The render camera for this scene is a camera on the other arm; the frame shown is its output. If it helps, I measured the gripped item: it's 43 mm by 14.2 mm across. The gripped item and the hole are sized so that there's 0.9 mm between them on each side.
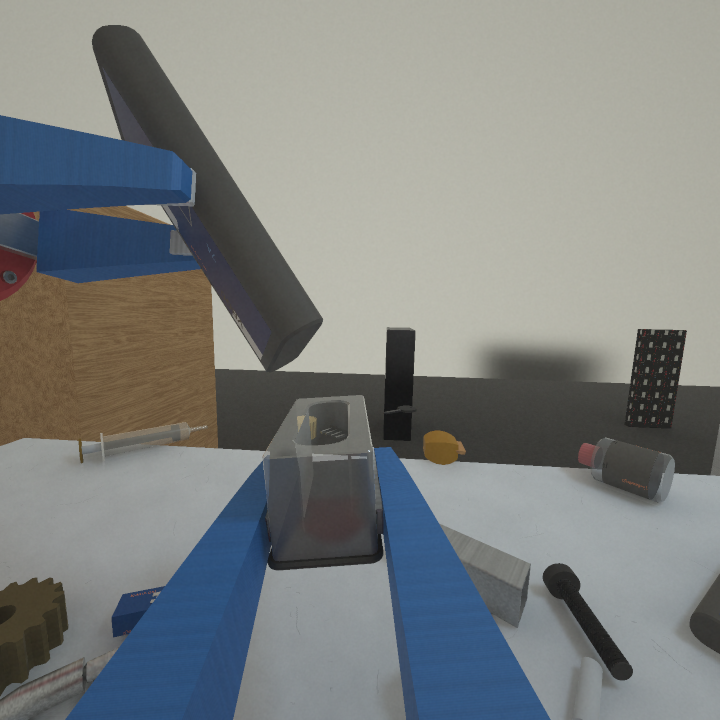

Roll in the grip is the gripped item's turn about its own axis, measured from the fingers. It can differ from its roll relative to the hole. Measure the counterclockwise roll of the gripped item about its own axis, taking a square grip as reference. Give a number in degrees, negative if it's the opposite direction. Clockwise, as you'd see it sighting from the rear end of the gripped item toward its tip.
29

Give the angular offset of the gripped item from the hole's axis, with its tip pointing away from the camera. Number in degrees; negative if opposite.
-15

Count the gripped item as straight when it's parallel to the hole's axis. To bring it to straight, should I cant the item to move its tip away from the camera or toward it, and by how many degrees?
Tip away from the camera, 15°

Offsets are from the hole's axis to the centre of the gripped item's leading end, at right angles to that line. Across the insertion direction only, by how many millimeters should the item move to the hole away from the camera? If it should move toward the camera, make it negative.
+3.5 mm

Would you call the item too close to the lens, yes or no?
Yes

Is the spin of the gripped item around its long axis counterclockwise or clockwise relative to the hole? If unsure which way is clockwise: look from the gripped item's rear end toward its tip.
Counterclockwise

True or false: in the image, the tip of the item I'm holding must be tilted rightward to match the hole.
False
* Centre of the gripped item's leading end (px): (293, 350)
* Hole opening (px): (325, 418)
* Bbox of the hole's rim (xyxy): [295, 400, 347, 444]
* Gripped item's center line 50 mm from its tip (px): (211, 223)
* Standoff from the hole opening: 24.9 mm
